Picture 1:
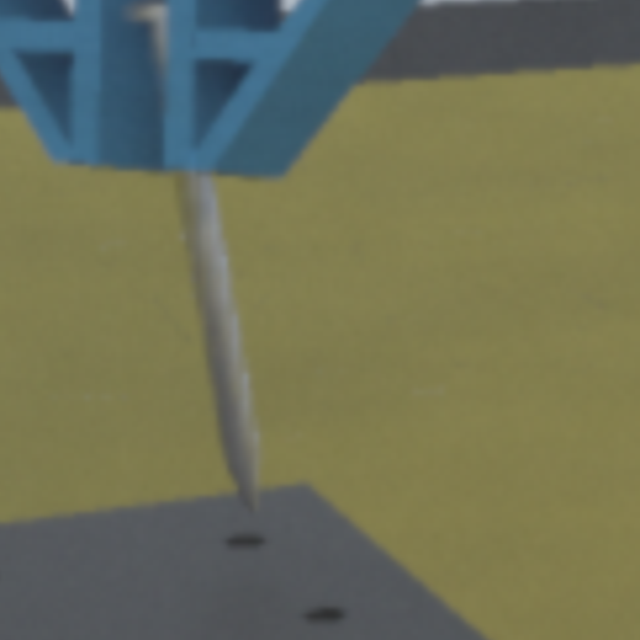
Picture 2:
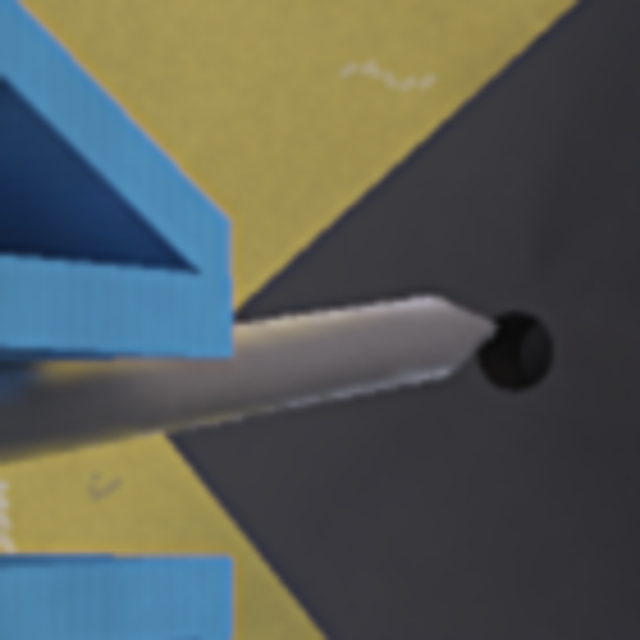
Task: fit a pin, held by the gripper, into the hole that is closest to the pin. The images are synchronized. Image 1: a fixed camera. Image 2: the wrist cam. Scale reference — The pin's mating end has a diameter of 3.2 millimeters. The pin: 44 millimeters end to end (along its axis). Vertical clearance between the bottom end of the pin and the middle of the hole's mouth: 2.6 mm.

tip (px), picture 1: [252, 512]
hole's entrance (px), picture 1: [245, 541]
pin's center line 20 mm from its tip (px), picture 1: [210, 279]
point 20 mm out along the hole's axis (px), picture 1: [233, 309]
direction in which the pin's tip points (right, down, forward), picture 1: [0.14, 0.97, 0.21]
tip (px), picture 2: [490, 327]
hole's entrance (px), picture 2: [515, 351]
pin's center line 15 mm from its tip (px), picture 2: [286, 362]
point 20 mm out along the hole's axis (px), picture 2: [242, 328]
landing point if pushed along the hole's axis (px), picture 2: [520, 330]
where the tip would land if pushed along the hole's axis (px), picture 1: [254, 543]
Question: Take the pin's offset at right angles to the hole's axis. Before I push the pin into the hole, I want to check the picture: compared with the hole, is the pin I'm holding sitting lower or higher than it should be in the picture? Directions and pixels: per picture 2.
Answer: higher
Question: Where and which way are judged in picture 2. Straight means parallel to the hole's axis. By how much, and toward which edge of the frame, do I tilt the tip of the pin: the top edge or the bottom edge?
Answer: 8° toward the bottom edge
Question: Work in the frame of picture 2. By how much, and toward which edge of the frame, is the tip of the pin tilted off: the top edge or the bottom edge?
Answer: 8° toward the top edge
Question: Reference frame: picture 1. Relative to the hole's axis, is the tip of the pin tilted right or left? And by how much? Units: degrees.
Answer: right, 7 degrees
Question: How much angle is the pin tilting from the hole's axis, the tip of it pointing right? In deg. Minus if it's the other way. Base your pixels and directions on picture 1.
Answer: 7
